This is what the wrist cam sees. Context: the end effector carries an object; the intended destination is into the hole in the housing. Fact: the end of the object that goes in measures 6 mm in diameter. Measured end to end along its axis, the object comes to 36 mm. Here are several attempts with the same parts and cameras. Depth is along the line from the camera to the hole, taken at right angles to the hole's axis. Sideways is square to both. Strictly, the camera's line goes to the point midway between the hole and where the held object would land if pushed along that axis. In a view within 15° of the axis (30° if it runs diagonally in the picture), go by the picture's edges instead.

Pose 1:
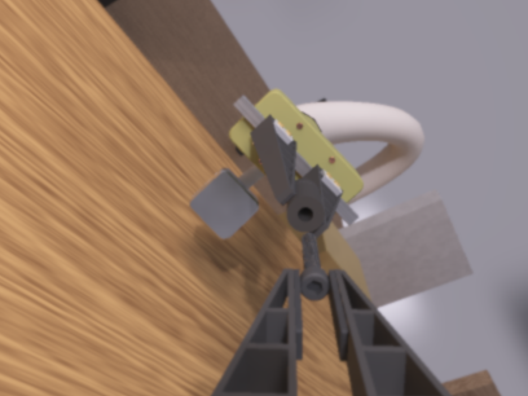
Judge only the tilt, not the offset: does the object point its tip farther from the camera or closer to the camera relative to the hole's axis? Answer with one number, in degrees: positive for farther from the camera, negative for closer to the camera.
0

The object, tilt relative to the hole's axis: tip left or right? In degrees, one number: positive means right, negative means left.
0

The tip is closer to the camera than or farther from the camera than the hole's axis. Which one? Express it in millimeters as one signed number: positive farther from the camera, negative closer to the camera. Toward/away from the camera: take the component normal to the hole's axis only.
1.7

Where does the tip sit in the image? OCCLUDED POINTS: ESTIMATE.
(308, 239)

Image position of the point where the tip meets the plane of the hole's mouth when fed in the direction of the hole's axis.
(306, 218)

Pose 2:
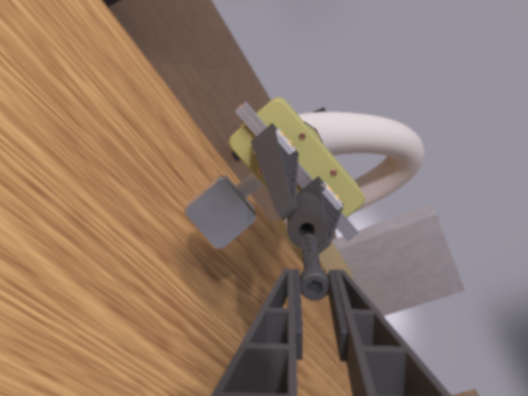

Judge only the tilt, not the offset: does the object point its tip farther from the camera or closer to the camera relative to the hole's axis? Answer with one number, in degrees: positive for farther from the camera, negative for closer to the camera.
0

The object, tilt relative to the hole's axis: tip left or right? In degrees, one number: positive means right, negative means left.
0

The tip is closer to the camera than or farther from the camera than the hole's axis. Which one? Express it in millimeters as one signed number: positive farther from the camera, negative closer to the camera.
-1.3

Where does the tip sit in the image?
(308, 240)

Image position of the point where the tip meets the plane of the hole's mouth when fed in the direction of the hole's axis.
(307, 227)

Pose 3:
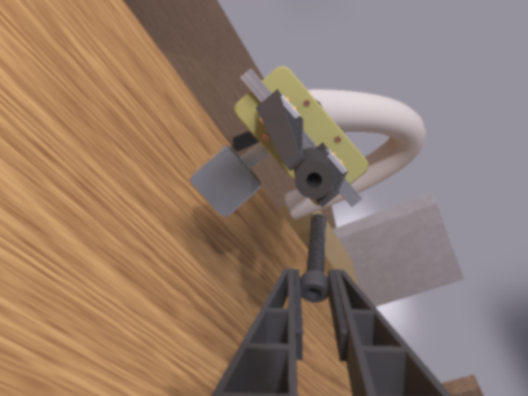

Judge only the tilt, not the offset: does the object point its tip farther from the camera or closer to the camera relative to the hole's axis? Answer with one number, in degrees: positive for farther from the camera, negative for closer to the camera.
-16

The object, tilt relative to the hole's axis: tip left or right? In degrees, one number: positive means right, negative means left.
10

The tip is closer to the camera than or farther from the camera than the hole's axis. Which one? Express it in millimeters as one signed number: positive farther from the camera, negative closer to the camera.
9.1

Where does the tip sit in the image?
(318, 219)

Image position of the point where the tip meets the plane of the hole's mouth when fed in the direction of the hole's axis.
(314, 200)

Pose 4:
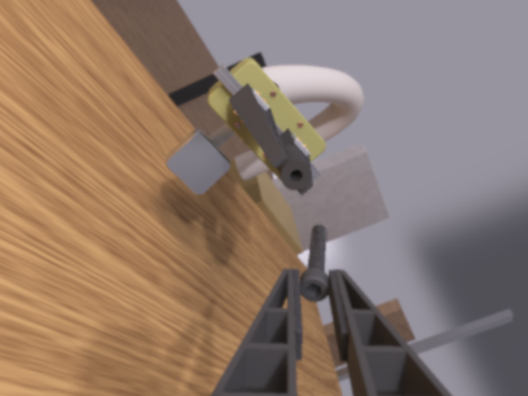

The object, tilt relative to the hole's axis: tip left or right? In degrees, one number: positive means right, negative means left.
15

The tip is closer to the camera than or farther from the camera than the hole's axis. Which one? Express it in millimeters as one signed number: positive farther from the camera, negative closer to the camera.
-3.4

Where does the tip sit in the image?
(319, 230)

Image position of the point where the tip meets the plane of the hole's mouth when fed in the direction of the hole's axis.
(291, 171)

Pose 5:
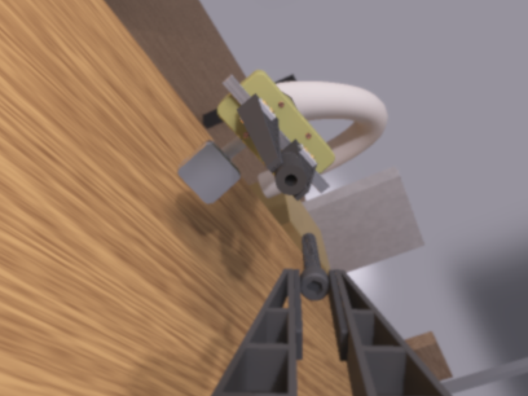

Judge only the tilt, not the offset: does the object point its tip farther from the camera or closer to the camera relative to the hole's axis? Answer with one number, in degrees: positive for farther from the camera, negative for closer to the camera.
5

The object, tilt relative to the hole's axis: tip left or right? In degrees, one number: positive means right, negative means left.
3

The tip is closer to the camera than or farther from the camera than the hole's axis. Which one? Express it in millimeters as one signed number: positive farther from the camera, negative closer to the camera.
3.1

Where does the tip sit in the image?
(308, 239)

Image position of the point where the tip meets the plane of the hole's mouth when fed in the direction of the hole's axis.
(294, 185)

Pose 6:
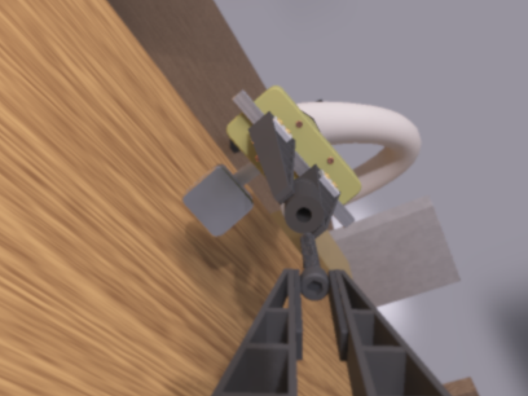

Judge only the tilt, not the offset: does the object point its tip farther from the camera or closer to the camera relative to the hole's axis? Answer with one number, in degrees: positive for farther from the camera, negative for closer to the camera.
0

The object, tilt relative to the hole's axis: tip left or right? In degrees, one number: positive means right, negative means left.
0

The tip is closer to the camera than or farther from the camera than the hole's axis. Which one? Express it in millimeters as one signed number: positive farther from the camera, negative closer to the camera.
4.0

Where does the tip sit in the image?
(307, 239)

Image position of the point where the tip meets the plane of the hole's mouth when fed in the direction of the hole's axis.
(305, 223)

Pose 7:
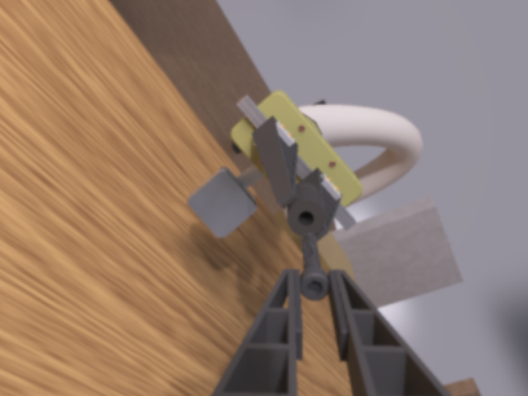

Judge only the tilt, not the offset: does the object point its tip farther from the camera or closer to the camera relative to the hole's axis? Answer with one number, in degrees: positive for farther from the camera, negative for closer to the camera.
0

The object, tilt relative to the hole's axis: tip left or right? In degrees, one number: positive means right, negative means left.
0

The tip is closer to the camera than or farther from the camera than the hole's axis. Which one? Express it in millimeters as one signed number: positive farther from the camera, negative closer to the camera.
0.0

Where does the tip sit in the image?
(308, 239)

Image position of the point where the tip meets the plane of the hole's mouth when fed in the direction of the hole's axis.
(306, 218)

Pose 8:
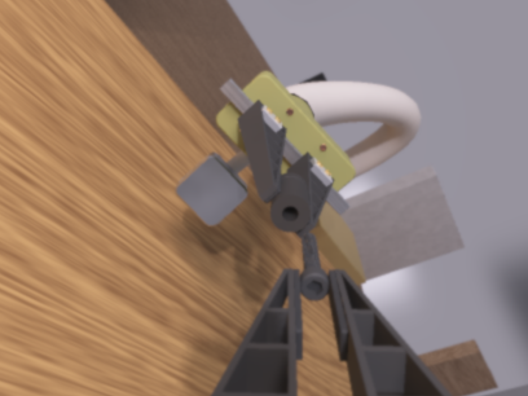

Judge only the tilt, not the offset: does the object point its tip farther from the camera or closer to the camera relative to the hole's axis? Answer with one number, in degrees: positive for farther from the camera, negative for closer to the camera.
4

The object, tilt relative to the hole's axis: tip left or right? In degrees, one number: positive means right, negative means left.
0

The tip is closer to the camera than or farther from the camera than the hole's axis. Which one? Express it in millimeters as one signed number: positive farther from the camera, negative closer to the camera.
5.6

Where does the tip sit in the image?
(308, 239)

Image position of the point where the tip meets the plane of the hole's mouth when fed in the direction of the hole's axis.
(307, 225)
